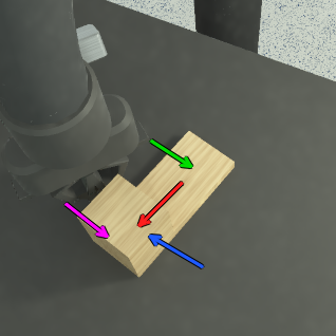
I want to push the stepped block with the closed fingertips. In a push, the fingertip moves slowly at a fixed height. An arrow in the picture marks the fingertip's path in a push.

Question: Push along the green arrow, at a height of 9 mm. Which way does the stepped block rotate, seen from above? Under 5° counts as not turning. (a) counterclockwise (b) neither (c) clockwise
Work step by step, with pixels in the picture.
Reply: The push goes from [151, 141] to [190, 166].
In the picture, it goes mostly right.
The center of mass is at [143, 214]. Projected to the push's height, it's at [145, 221].
The push's line passes above the center of mass.
Pushing right, above the center of mass, turns it clockwise.
Answer: c
